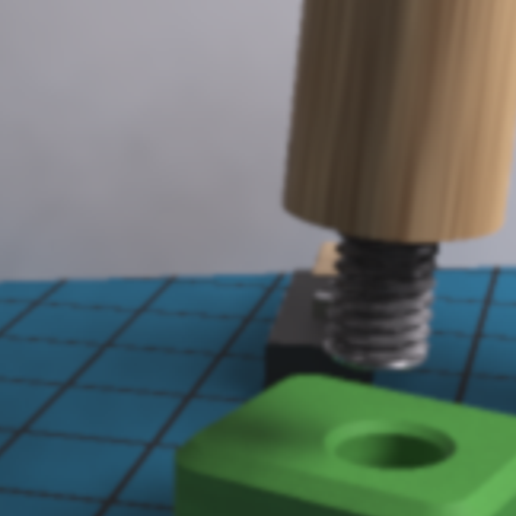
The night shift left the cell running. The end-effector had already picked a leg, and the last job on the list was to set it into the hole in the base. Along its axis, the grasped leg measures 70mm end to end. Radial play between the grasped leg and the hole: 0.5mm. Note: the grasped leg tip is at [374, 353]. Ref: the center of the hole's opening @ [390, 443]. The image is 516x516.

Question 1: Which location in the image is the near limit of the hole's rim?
[389, 465]
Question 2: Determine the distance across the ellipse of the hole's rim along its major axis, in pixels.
111
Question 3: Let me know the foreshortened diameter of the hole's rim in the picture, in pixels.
42
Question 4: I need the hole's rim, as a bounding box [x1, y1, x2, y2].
[334, 423, 445, 465]
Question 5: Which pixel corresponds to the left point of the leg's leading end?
[324, 348]
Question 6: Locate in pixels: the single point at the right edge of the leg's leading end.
[424, 358]
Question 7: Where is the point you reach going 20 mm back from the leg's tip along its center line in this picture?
[399, 146]
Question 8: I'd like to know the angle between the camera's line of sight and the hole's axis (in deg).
68
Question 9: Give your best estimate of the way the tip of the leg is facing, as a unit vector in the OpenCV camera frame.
[-0.05, 0.91, 0.42]
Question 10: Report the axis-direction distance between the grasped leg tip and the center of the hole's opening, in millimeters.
9.8
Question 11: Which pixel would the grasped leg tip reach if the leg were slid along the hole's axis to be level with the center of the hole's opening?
[370, 447]
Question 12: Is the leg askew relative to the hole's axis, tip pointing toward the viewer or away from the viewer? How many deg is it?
1° away
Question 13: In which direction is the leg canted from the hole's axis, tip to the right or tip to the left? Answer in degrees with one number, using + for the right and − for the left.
-4
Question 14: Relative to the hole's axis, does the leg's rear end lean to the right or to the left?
Right
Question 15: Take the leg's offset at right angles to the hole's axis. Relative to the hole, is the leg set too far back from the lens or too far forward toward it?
Too far forward toward the lens, 1.3 mm.
